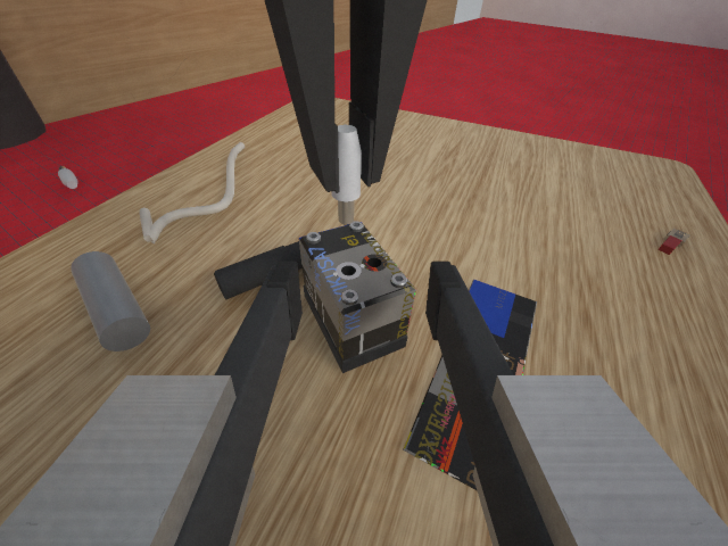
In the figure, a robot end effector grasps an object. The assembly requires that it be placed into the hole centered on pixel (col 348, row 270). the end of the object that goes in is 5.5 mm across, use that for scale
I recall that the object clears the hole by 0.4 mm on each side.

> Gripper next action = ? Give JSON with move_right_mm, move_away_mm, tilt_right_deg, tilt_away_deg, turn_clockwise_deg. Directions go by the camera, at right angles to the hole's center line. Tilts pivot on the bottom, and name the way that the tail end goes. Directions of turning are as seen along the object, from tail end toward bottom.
{"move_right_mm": 1.1, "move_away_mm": 6.2, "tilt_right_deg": 0, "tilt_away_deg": 0, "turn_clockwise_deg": 0}
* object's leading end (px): (346, 221)
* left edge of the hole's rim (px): (341, 270)
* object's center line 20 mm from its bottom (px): (345, 168)
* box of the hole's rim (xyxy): [341, 265, 356, 275]
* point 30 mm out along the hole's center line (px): (349, 210)
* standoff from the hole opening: 29.5 mm
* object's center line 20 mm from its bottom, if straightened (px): (346, 168)
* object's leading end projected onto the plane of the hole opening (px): (345, 281)
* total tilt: 0°
